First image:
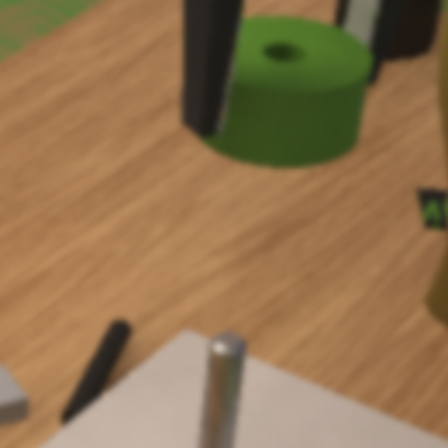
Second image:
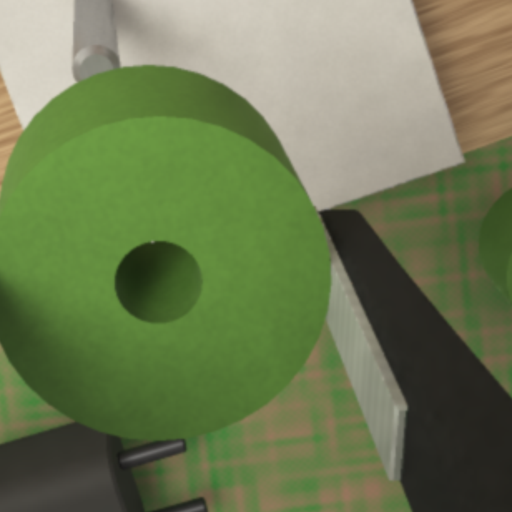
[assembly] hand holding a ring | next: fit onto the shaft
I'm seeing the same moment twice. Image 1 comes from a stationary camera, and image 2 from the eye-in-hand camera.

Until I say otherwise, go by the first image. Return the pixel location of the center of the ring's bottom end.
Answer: (274, 127)

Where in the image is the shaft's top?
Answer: (229, 338)

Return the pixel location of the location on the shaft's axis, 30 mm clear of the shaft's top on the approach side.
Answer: (242, 226)

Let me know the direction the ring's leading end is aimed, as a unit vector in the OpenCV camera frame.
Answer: [0.00, 0.79, 0.61]

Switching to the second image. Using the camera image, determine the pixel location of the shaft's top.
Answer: (96, 70)

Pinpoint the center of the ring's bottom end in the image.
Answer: (147, 206)

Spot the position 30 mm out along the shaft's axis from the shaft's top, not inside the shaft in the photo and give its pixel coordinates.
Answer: (99, 134)

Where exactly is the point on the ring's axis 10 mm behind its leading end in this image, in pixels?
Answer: (153, 247)

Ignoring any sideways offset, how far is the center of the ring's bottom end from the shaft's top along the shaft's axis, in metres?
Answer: 0.0530 m

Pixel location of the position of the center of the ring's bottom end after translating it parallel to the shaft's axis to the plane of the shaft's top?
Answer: (127, 71)

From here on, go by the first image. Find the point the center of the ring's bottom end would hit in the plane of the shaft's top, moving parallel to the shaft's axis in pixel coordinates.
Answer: (248, 332)

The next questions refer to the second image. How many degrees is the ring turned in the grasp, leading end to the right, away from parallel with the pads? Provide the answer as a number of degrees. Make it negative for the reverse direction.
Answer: 0

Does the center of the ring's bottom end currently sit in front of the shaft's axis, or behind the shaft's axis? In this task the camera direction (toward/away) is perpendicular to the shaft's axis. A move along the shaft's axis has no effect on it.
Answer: Behind

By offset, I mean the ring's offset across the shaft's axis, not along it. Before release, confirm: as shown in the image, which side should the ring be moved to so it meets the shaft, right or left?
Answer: Left

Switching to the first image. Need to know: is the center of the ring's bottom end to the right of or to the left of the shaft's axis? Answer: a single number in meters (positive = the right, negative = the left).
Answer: 0.0041

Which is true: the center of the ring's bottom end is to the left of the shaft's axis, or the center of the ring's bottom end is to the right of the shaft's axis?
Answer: Right

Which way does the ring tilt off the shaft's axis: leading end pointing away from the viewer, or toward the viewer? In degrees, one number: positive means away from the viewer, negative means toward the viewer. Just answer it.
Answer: 0
